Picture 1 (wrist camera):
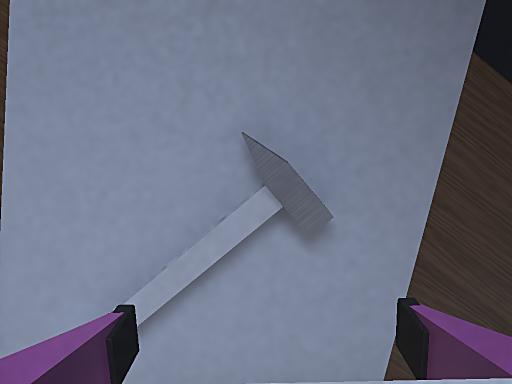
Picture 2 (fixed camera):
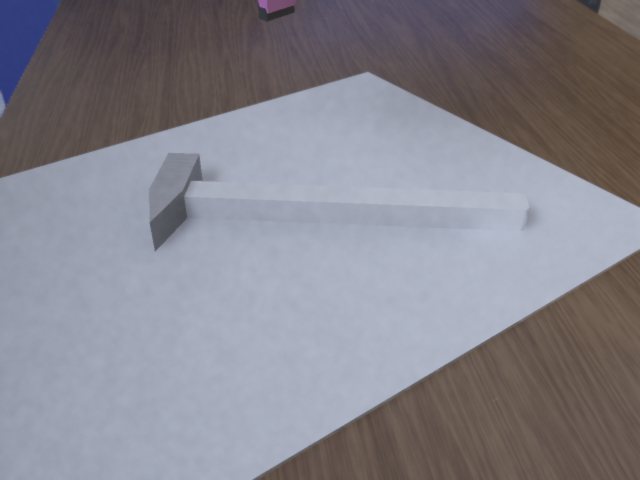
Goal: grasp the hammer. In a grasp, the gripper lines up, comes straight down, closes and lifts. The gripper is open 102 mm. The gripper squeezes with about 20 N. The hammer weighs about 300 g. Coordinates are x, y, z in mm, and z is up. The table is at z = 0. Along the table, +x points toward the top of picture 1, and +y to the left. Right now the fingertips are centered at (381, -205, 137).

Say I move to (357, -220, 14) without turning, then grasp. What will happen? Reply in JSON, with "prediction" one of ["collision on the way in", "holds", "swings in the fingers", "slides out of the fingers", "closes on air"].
{"prediction": "collision on the way in"}

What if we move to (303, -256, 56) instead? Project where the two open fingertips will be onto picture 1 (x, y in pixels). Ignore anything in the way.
(263, 368) and (420, 365)

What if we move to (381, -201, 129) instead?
(136, 316) and (380, 310)

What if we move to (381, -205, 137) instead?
(138, 328) and (397, 322)

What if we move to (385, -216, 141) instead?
(164, 324) and (430, 317)
